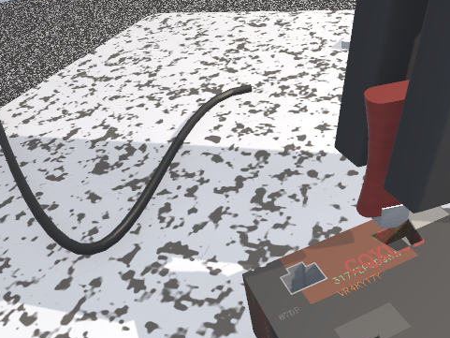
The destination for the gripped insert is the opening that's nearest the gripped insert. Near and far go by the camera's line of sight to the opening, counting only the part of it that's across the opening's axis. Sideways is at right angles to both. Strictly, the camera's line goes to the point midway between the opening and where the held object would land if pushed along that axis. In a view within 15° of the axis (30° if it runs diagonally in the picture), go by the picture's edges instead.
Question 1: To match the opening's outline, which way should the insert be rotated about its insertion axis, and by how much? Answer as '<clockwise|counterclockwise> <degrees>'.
counterclockwise 16
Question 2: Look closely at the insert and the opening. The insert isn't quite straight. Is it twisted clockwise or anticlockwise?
clockwise
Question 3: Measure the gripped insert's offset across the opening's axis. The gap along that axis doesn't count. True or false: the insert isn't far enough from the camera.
True
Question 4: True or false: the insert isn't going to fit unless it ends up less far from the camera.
False
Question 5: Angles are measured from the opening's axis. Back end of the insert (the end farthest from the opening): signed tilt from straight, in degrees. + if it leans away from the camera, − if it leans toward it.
-5°
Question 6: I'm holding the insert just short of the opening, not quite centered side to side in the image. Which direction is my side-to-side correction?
Rightward.
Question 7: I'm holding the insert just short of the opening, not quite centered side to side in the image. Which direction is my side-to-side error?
Leftward.
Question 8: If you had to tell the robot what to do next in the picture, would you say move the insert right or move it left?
I'd say move it right.
